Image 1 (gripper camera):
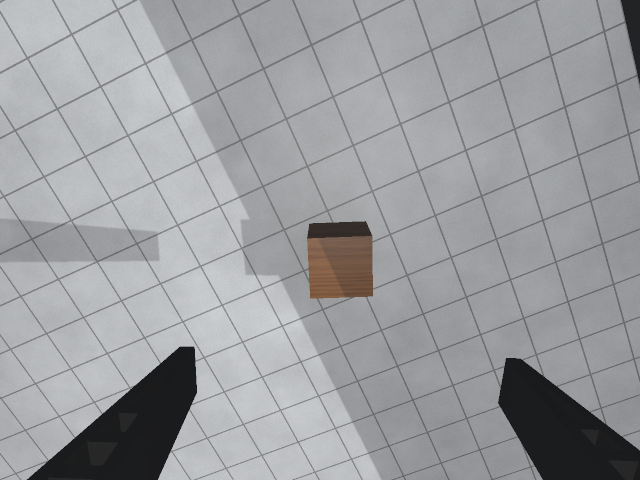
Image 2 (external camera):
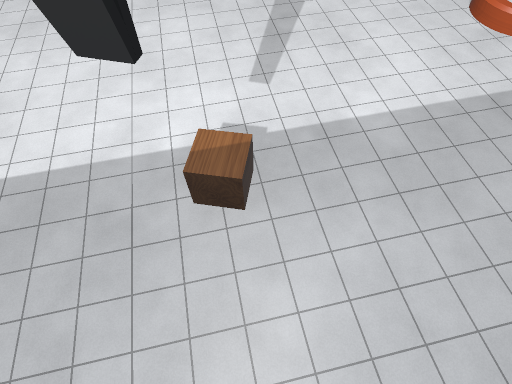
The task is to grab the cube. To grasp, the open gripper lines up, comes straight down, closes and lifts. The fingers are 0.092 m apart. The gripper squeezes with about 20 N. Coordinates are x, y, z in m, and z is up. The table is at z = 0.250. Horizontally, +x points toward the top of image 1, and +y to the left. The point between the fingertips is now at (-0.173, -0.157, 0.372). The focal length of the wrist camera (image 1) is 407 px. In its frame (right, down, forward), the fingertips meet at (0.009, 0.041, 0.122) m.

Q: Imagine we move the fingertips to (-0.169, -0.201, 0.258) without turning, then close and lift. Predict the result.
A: A finger hits the cube on the way in.
